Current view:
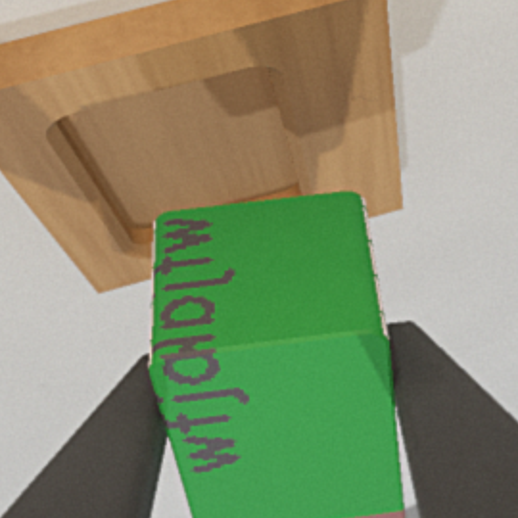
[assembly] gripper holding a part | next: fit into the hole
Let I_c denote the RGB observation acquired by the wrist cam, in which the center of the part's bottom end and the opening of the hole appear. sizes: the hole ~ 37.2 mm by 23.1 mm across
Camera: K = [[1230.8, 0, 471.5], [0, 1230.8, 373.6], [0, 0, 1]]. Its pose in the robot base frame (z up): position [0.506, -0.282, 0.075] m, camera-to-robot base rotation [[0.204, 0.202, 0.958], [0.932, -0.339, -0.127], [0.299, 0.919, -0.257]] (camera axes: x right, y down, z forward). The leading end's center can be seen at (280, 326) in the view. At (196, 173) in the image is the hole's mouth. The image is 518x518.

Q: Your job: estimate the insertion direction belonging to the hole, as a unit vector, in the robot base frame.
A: [0.00, 0.00, -1.00]
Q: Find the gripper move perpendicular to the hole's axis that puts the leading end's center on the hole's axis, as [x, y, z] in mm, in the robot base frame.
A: [-0.4, -4.7, 0.0]
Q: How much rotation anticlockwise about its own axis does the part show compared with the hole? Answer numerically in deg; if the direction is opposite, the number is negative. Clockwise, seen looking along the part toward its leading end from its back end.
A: -4
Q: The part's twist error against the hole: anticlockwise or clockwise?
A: The twist error is clockwise.
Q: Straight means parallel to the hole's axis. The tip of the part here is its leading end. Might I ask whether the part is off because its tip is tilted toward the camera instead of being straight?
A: No
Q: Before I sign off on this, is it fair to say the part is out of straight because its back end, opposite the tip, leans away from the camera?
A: No
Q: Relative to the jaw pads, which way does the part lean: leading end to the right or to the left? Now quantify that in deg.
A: 0°
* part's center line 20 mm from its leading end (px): (290, 456)
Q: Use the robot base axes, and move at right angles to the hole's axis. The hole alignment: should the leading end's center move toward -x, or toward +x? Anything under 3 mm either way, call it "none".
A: none
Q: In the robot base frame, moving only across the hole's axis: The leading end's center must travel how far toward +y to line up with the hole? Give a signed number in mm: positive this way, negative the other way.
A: -4.7
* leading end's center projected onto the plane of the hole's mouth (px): (233, 160)
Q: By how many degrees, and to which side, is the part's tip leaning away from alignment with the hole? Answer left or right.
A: 8 degrees, right
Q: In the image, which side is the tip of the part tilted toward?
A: Right
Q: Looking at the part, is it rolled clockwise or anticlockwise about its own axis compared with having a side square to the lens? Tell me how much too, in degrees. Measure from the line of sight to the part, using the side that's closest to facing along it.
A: anticlockwise, 4°
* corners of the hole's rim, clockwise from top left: (52, 126), (268, 69), (306, 210), (138, 257)
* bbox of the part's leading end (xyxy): [149, 186, 387, 444]
